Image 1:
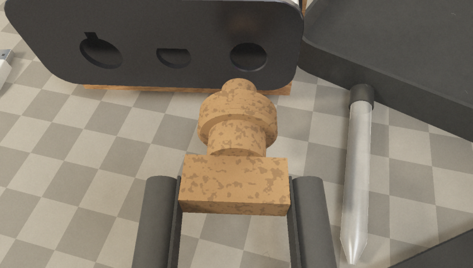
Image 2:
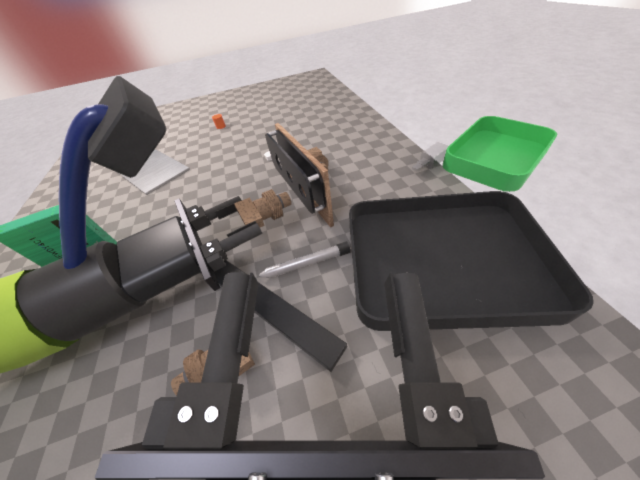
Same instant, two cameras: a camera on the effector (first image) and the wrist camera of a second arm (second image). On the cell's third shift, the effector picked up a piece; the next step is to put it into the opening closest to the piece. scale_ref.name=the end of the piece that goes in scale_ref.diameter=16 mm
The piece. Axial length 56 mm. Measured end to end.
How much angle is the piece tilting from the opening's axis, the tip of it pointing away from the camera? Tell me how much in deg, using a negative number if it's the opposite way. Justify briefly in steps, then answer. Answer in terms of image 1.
Tip at (239, 90)
50 mm back along its center line: (234, 193)
If it were straight, that would be at (230, 195)
The difference has a component of 2.3 px closer to the camera
At about 0.97 px/mm, that's 2.3 / 0.97 = 2.4 mm
Its rear end leans asin(2.4 / 50) = 3° that way, so its tip points farther from the camera
So: 3
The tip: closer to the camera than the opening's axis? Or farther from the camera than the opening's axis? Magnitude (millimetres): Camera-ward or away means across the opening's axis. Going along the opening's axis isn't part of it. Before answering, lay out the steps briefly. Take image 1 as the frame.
Image 1: tip at (239, 90), opening at (248, 58)
Image 2: tip at (288, 198), opening at (302, 191)
Let g be the gap along the axis, d the offset away from image 1's camera, and s the offset to the right in image 1
s ≈ -3.1 mm
In image 1 it looks 14.3 mm out along the axis: 0.7 g + 0.72 d + 0.01 s = 14.3
In image 2 it looks 17.0 mm out along the axis: 0.97 g + 0.16 d - 0.18 s = 17.0
Solving: g = 16.3 mm, d = 4.1 mm
So: 4.1 mm farther
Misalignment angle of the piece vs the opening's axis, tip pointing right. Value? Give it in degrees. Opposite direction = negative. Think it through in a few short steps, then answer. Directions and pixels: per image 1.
Tip at (239, 90)
50 mm back along its center line: (234, 193)
If it were straight, that would be at (230, 195)
The difference has a component of 4.2 px right
At about 2.75 px/mm, that's 4.2 / 2.75 = 1.5 mm
Its rear end leans asin(1.5 / 50) = 2° that way, so its tip points left
So: -2
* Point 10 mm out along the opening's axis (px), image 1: (247, 73)
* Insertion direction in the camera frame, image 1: [0.07, -0.85, 0.52]
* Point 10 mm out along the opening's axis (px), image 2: (294, 194)
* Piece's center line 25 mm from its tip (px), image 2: (268, 206)
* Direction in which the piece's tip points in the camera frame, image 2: [0.86, -0.42, 0.29]
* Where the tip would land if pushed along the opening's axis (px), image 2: (301, 192)
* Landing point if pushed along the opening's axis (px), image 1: (241, 64)
